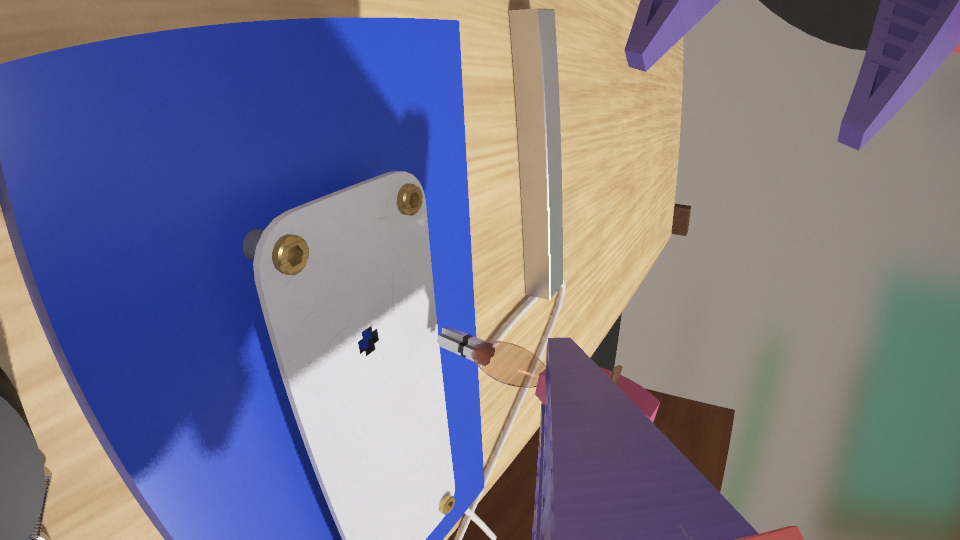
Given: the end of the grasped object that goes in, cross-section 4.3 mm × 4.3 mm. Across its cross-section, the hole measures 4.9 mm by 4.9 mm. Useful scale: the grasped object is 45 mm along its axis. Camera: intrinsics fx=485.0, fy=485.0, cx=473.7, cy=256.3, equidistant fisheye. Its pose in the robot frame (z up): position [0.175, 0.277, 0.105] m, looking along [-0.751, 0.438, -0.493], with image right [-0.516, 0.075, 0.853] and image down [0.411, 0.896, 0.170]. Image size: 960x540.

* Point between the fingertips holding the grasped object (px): (555,369)
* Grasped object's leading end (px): (443,335)
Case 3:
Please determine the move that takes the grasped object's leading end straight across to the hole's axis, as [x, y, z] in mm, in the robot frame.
[17.8, -9.3, 0.0]
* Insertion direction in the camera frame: [-0.85, -0.17, 0.49]
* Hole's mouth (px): (368,341)
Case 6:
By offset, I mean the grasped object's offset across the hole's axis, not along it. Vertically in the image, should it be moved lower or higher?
Lower
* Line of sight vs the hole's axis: 51°
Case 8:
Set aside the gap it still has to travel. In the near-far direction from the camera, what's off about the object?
It's too far from the camera.
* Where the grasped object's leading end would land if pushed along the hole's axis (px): (432,332)
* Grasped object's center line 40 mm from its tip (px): (624,409)
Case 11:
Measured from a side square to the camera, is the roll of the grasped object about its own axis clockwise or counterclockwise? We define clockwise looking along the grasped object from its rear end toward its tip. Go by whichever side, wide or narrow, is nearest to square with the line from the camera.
Counterclockwise
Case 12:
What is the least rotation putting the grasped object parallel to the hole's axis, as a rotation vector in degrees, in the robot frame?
[3, -4, 0]
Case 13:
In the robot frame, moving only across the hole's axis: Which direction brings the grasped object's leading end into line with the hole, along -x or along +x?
+x
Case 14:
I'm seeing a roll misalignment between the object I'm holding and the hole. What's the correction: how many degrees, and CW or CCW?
13° CCW
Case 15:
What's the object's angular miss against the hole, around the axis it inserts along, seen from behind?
13 degrees clockwise
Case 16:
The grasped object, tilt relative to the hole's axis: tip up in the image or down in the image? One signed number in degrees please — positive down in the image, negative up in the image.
-5
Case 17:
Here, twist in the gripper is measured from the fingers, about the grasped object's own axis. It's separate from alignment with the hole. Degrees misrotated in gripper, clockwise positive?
+14°
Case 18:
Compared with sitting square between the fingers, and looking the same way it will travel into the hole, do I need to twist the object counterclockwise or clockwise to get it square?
counterclockwise
